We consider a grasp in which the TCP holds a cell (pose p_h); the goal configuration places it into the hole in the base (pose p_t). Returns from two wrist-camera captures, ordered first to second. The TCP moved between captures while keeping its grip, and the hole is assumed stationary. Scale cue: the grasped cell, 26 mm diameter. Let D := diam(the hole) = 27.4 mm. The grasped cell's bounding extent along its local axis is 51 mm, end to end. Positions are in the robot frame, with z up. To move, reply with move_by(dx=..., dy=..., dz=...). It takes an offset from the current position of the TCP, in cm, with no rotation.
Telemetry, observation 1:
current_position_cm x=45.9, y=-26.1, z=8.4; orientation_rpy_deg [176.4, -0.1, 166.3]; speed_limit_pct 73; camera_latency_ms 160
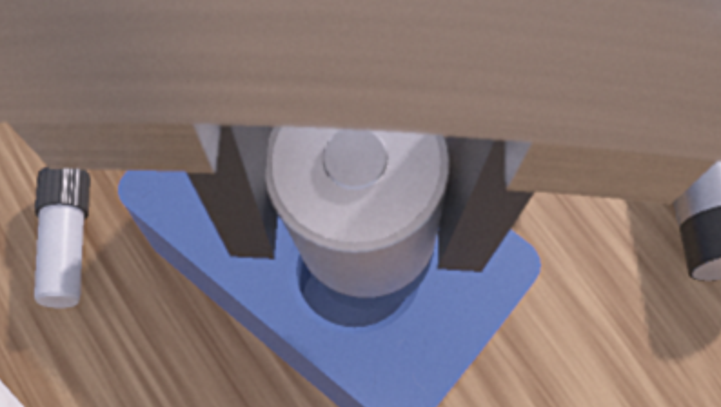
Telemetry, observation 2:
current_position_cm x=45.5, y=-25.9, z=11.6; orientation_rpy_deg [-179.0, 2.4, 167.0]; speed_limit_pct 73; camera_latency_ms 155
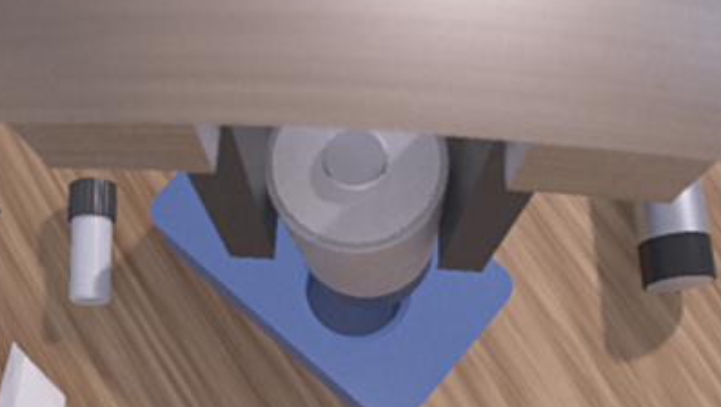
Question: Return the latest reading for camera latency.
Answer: 155 ms

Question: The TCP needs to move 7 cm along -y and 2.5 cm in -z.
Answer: move_by(dx=0.0, dy=-7.0, dz=-2.5)
